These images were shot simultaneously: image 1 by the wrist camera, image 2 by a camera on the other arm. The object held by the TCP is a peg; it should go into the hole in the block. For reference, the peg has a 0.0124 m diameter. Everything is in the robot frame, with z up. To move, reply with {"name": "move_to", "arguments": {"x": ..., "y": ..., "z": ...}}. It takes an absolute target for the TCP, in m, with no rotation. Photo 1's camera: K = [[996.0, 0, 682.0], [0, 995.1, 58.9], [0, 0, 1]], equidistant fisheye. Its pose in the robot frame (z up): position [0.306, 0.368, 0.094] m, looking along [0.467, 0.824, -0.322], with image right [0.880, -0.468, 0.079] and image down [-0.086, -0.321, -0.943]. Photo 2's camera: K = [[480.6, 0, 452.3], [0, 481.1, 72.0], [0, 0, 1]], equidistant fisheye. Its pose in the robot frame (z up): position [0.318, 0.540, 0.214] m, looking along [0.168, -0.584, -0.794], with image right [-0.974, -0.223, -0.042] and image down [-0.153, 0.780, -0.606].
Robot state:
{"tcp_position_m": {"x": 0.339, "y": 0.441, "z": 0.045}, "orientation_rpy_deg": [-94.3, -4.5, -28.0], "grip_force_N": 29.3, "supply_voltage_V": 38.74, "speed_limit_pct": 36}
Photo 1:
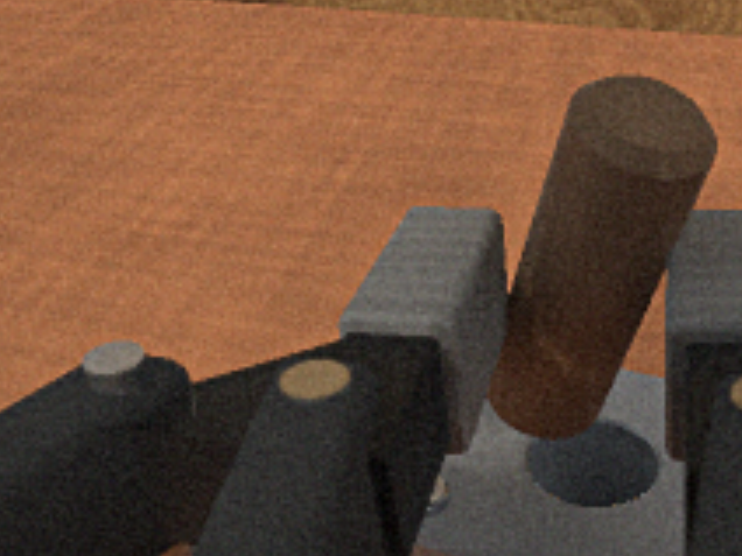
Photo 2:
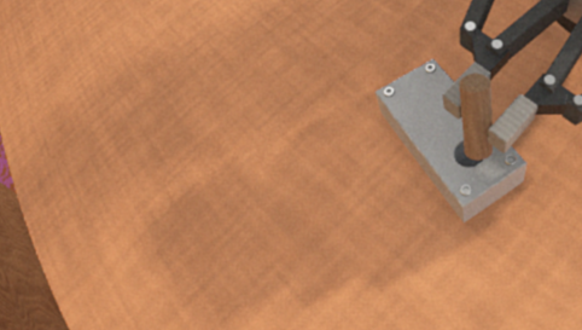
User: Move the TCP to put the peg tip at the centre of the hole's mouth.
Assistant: {"name": "move_to", "arguments": {"x": 0.344, "y": 0.438, "z": 0.037}}
